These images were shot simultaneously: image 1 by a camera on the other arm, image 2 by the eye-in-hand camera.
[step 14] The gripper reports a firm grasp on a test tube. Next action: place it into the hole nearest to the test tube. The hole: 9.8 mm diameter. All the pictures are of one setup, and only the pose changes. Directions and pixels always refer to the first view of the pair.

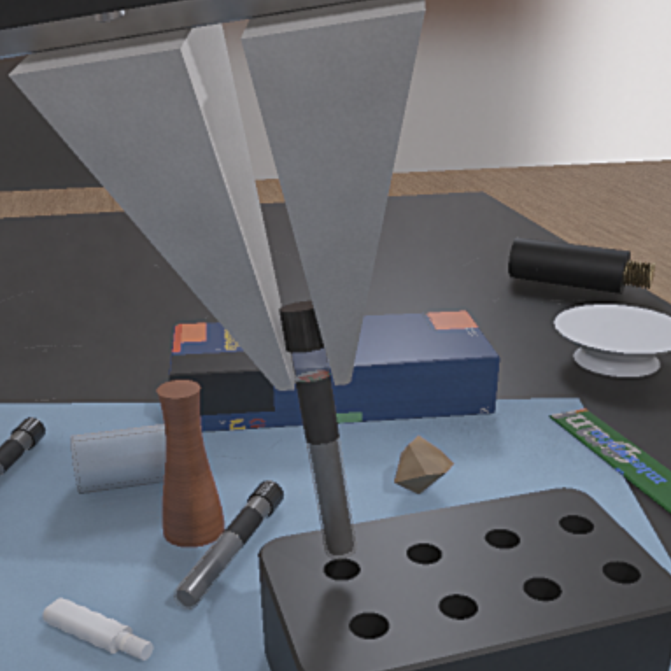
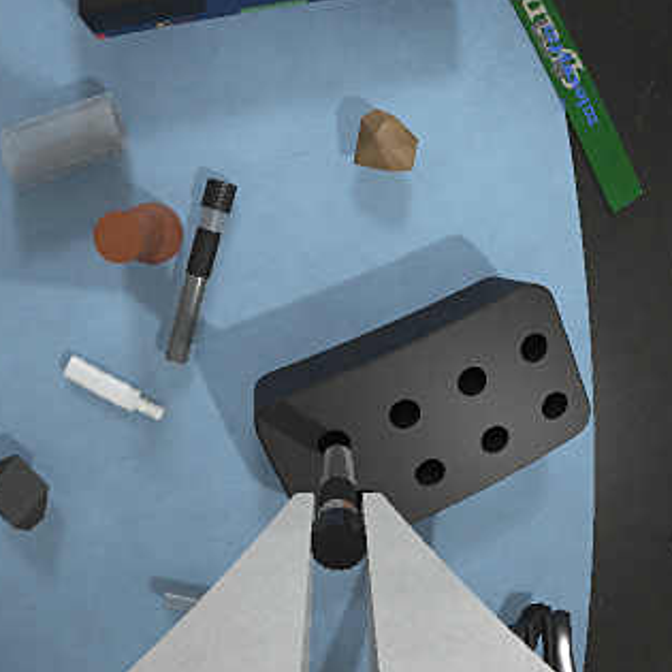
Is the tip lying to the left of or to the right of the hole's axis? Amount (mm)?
0 mm
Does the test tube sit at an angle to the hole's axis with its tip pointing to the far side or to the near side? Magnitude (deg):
8° to the near side
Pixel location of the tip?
(341, 552)
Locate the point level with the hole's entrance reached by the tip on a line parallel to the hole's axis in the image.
(341, 572)
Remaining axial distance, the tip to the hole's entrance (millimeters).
7 mm

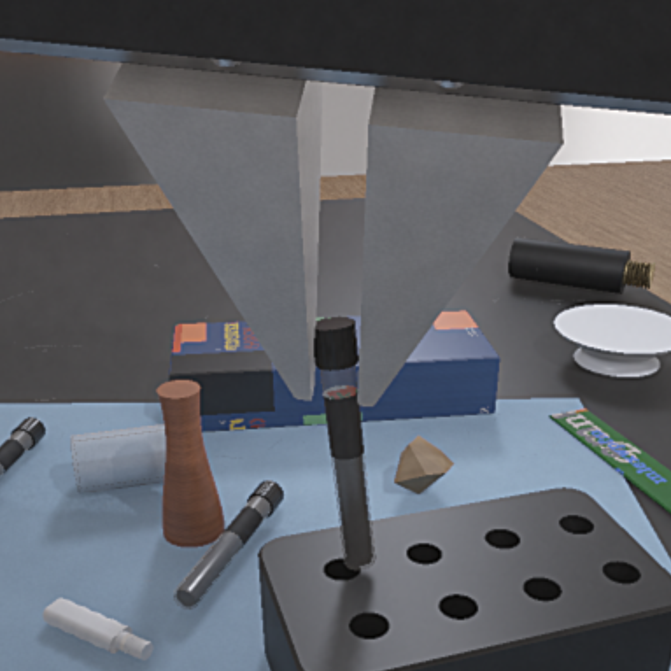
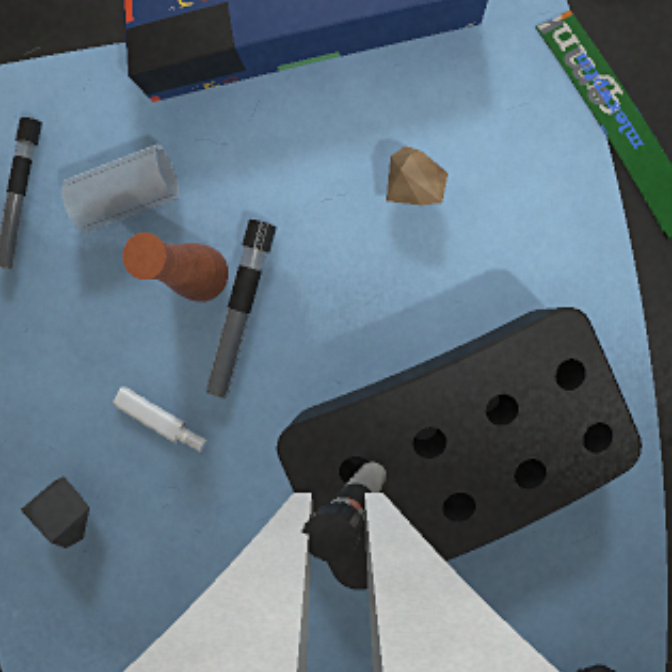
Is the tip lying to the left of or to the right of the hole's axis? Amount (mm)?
5 mm right
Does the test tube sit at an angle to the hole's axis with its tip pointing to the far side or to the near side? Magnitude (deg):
5° to the near side
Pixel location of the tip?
(360, 562)
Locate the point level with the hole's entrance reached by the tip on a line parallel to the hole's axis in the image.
(360, 570)
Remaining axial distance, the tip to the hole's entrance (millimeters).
3 mm

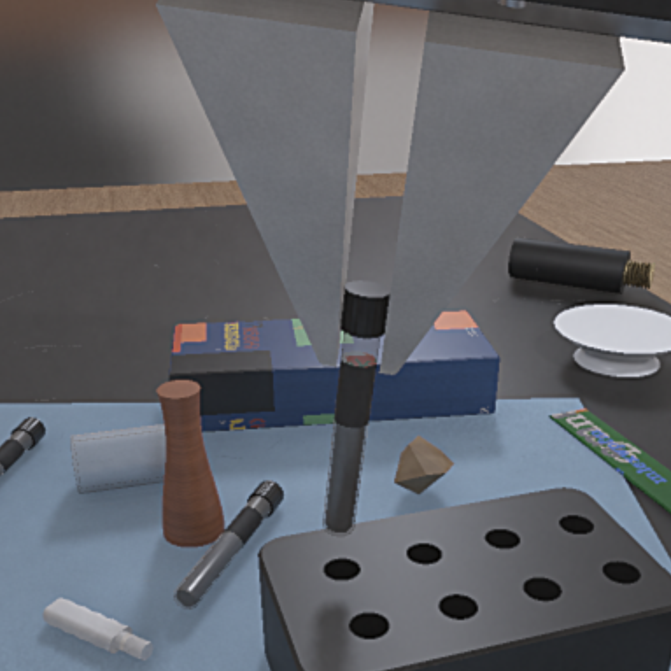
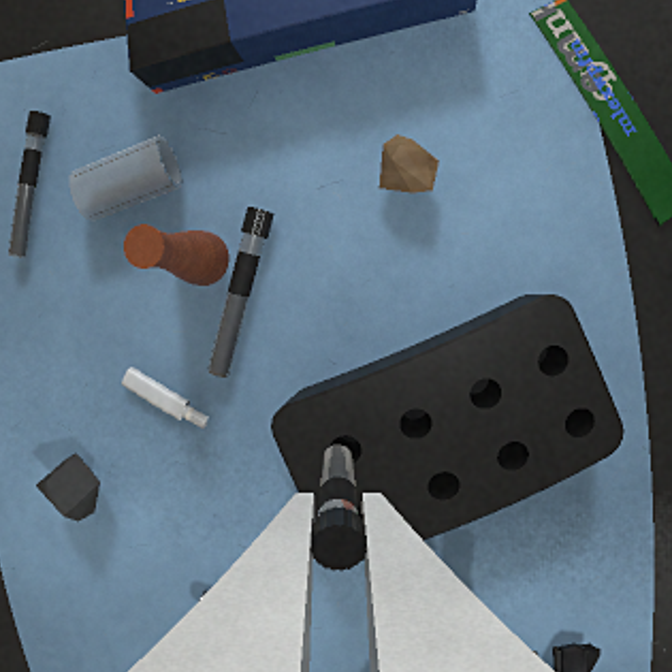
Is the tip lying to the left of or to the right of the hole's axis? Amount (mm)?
1 mm left
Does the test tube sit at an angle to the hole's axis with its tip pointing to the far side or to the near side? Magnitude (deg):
1° to the far side
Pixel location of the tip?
(338, 528)
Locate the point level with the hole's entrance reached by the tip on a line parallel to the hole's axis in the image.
(338, 566)
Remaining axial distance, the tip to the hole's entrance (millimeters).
12 mm

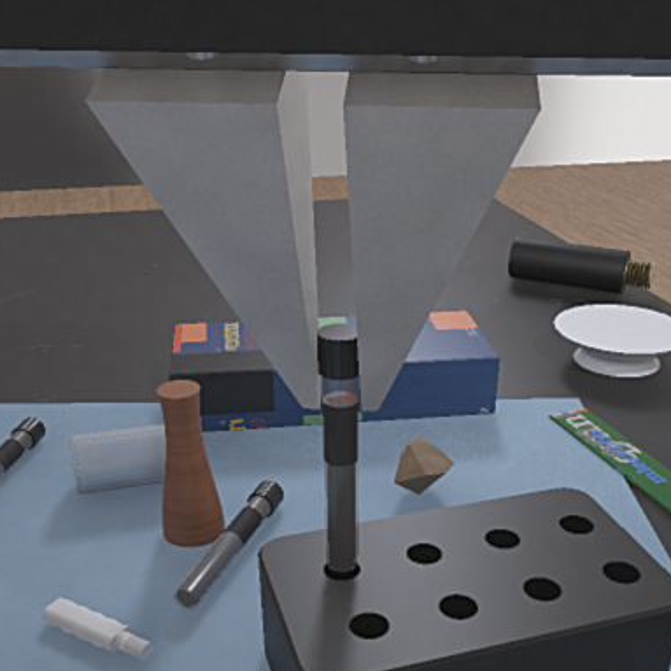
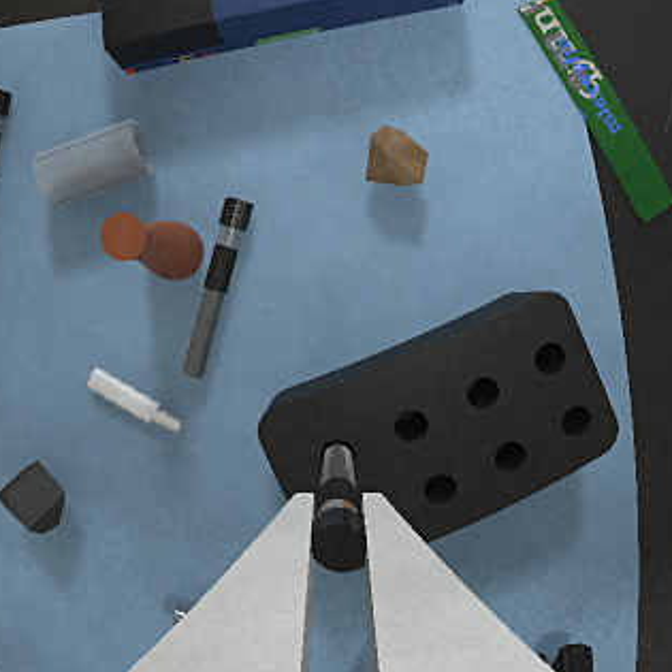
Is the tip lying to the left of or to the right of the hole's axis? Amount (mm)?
0 mm
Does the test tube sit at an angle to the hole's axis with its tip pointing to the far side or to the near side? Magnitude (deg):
0°
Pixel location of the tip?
(341, 563)
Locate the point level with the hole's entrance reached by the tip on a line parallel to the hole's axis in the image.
(341, 569)
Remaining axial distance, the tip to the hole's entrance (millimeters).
2 mm

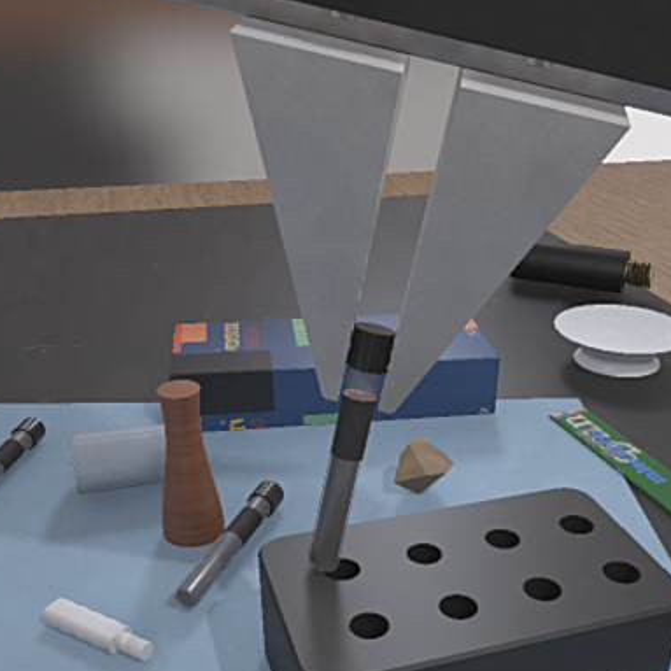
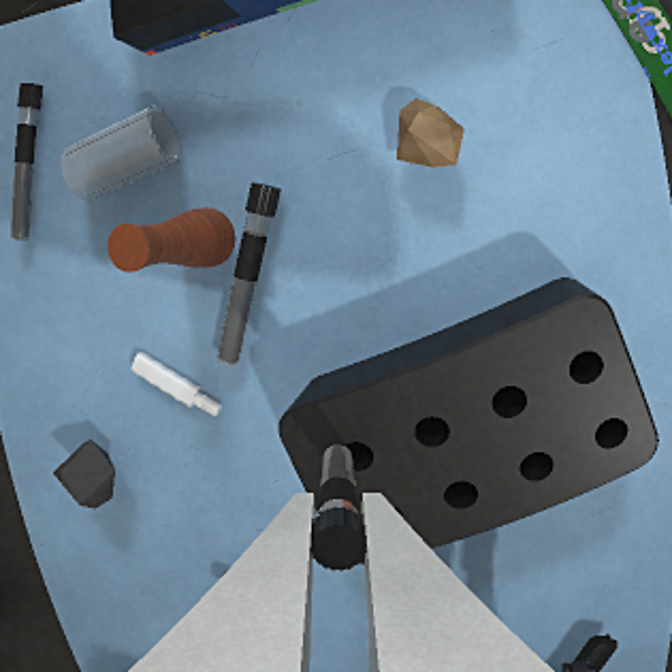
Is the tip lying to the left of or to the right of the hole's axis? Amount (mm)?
5 mm left
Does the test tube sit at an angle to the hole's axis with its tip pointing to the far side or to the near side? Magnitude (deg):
8° to the near side
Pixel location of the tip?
(321, 564)
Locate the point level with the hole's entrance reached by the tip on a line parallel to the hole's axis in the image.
(321, 568)
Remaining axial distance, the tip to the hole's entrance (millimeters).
1 mm
